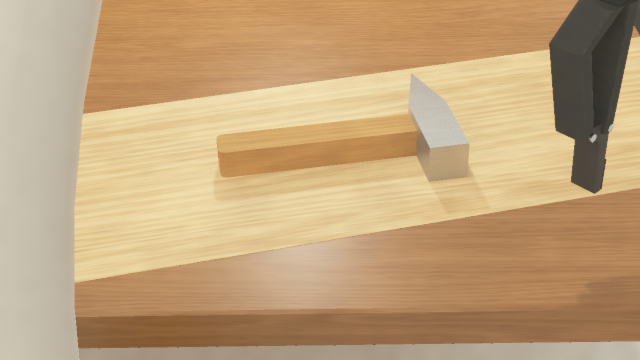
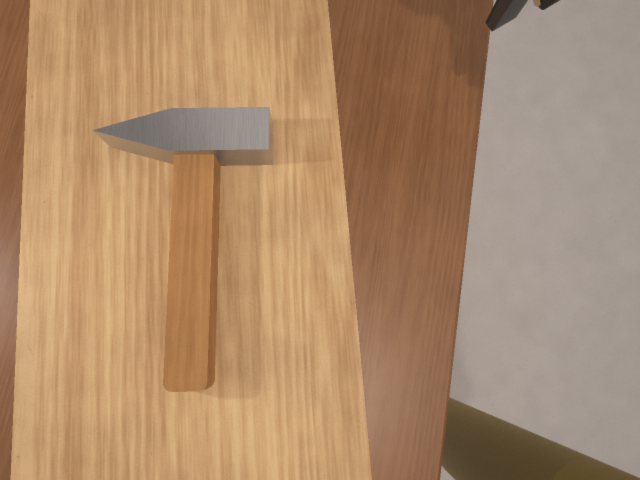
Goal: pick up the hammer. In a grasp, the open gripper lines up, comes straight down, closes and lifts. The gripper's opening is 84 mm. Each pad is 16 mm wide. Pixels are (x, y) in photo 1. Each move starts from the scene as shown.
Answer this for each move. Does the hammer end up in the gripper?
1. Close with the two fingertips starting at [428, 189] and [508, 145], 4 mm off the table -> No.
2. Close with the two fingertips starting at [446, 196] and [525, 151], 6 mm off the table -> No.
